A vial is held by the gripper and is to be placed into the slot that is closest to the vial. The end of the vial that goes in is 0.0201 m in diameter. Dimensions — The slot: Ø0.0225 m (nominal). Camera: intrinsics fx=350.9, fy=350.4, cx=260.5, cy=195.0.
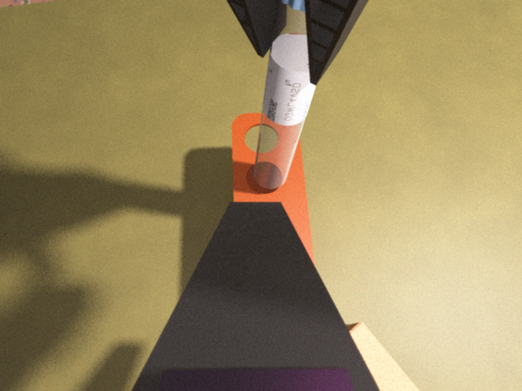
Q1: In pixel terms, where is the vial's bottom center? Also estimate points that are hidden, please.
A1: [270, 174]

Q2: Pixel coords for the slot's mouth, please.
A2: [264, 177]

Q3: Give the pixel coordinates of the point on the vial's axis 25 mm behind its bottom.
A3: [275, 151]

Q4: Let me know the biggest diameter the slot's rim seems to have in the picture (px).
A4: 36

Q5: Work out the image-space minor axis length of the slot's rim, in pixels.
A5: 32

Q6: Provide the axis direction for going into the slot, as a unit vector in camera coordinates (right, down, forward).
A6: [-0.03, 0.39, 0.92]

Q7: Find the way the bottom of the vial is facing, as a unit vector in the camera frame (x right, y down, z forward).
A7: [-0.09, 0.44, 0.89]

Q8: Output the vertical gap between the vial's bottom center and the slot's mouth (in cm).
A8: 0.80

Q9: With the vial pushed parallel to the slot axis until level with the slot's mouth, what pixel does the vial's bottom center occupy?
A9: [269, 180]

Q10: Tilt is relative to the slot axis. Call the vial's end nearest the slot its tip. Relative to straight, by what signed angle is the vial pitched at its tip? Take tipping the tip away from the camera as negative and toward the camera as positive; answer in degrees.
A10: +3°

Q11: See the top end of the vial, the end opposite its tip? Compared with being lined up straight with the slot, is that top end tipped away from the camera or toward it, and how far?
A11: Away from the camera, 3 degrees.
